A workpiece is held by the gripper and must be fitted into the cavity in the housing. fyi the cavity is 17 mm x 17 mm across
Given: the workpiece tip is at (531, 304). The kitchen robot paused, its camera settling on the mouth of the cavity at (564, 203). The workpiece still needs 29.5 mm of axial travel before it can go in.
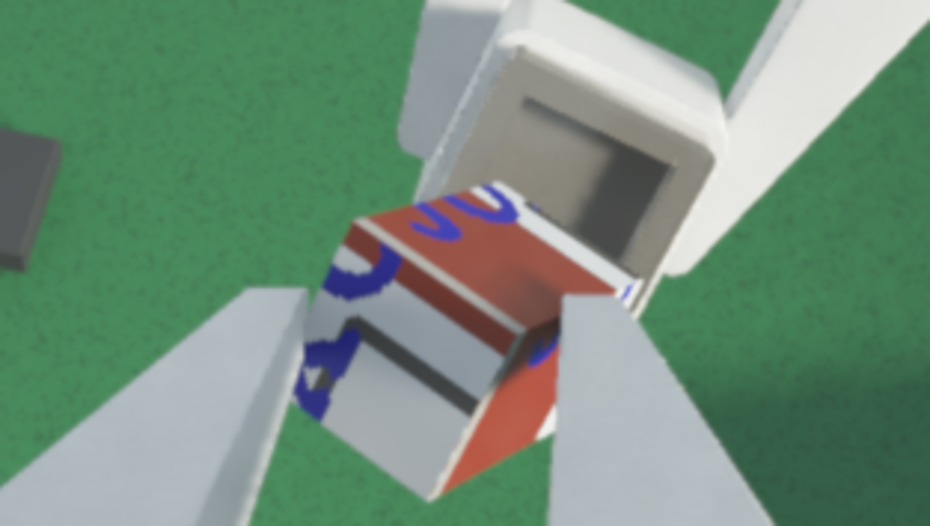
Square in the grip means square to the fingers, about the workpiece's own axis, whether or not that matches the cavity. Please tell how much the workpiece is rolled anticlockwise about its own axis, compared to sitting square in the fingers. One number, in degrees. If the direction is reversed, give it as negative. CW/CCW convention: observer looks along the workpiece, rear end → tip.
-28
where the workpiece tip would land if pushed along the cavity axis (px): (542, 192)
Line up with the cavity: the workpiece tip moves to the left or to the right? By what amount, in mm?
2.3 mm right
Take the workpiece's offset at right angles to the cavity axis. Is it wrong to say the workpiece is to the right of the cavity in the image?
Yes
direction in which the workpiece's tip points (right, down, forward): [0.41, -0.17, 0.90]
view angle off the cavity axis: 20°
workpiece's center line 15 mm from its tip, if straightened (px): (523, 376)
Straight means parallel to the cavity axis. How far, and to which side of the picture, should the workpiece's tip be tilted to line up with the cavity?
23° to the left
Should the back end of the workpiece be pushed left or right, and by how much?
Right, 23°
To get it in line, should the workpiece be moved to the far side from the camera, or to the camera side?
To the far side from the camera, 0.9 mm.
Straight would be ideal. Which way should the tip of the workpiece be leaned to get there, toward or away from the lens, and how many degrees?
Toward the lens, 10°
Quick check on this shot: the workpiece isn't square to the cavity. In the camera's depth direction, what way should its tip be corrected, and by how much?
Toward the camera, 10°
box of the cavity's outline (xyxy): [453, 95, 677, 307]
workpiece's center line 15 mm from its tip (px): (452, 336)
